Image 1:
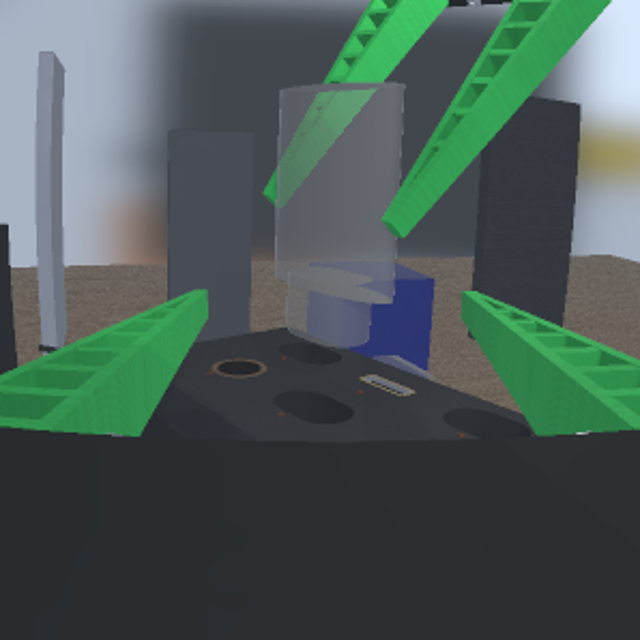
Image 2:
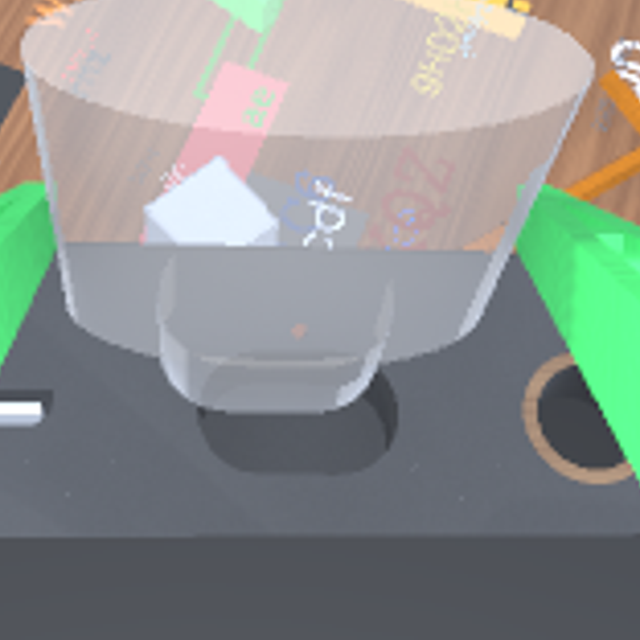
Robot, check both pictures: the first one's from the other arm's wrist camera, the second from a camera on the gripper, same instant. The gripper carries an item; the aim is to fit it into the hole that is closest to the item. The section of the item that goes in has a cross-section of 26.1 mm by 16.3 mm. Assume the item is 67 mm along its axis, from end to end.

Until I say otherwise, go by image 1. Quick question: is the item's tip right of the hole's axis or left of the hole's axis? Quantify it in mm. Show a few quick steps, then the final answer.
Tip at [327, 334], hole at [313, 406]
Gap along the axis ≈ 23.1 mm
Pushed straight in, it lands at [324, 412]
Its miss has a component of 11.6 px right
Scale that way ≈ 3.49 px/mm
Offset = 11.6 / 3.49 = 3.3 mm
So: 3.3 mm right
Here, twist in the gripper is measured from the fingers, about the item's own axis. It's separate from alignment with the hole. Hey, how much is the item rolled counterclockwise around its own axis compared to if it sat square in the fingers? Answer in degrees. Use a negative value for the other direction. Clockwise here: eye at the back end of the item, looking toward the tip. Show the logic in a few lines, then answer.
Across its tip, its midline runs from [304, 339] to [348, 330]
Square in the fingers, that would run from [304, 339] to [348, 330]
So it's rolled about 0°
So: 0
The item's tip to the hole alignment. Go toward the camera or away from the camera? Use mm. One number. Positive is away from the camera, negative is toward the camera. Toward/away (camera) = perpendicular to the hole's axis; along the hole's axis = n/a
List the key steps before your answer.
Image 1: tip at [327, 334], hole at [313, 406]
Image 2: tip at [269, 350], hole at [298, 411]
Let g be the gap along the axis, d the offset away from image 1's camera, and s the offset to the right in image 1
s ≈ 3.3 mm
In image 1 it looks 19.7 mm out along the axis: 0.92 g + 0.39 d = 19.7
In image 2 it looks -5.0 mm across the axis (right is positive): 0.88 d - 0.47 s = -5.0
Solving: g = 23.1 mm, d = -3.9 mm
So: 3.9
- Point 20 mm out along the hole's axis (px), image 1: [314, 340]
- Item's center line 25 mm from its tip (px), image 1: [330, 244]
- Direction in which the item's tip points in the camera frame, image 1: [-0.04, 0.98, 0.19]
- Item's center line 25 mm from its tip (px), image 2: [281, 265]
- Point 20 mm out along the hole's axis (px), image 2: [310, 359]
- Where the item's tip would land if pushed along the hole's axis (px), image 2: [260, 411]
